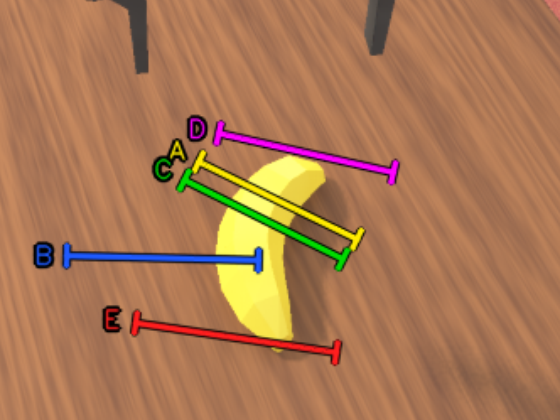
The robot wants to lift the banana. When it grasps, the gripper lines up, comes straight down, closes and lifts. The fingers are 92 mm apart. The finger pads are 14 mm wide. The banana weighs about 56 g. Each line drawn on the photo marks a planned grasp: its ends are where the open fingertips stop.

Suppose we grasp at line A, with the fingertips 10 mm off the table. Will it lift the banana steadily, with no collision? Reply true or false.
true
